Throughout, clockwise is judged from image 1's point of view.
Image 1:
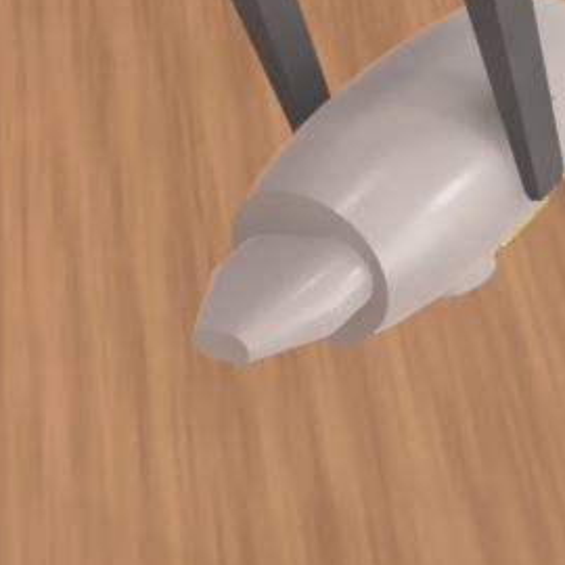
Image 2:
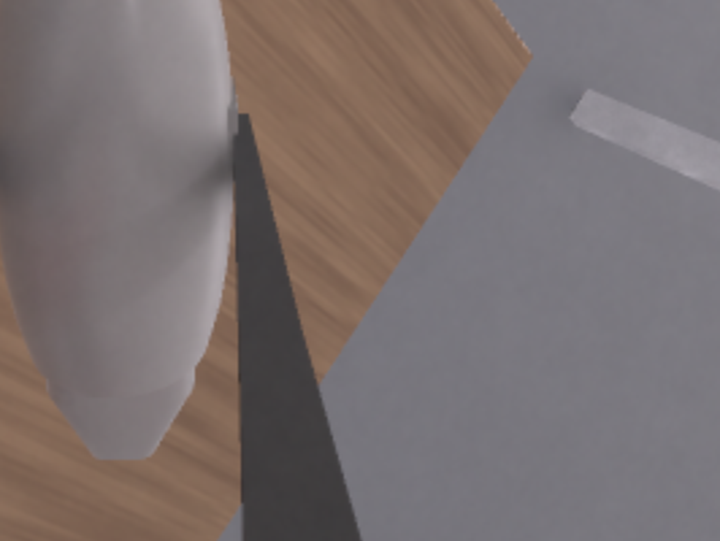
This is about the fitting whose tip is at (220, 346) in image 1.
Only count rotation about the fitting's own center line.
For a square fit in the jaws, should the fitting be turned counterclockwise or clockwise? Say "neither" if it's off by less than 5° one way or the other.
neither
